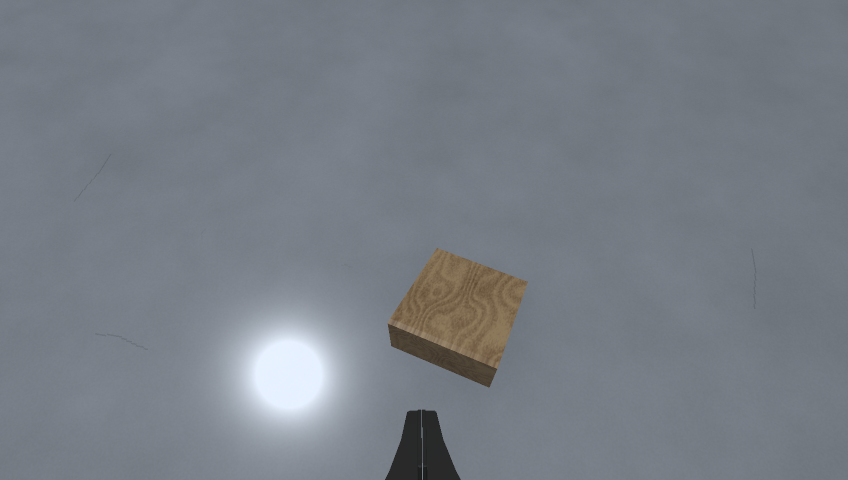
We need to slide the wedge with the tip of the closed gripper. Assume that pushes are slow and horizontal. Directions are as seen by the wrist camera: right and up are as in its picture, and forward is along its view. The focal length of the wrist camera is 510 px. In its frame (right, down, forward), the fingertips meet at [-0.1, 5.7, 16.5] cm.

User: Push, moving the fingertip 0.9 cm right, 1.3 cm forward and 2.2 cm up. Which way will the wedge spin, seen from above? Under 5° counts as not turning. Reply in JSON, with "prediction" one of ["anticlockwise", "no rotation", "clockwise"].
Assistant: {"prediction": "no rotation"}

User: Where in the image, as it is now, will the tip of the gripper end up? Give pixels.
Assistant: [447, 339]

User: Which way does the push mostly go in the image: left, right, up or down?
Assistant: up

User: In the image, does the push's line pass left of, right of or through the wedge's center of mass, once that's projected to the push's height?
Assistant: Through it
